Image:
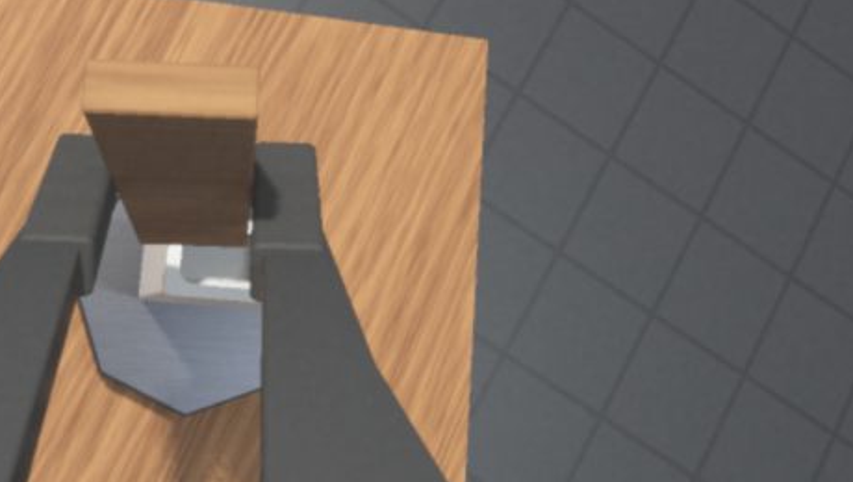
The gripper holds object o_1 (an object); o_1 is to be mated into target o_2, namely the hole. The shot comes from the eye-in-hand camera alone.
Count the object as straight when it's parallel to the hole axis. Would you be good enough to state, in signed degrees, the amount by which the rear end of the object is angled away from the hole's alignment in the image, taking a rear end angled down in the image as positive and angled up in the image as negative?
-6°
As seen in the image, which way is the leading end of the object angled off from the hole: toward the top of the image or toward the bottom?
bottom
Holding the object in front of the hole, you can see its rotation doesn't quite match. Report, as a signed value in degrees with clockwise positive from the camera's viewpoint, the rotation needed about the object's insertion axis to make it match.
+2 degrees
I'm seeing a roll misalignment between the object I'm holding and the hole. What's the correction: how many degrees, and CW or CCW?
2° CW
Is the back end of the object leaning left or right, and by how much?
Left, 9°
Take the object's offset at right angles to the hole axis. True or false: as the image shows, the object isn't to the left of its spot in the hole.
False
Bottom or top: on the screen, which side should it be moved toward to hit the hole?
bottom
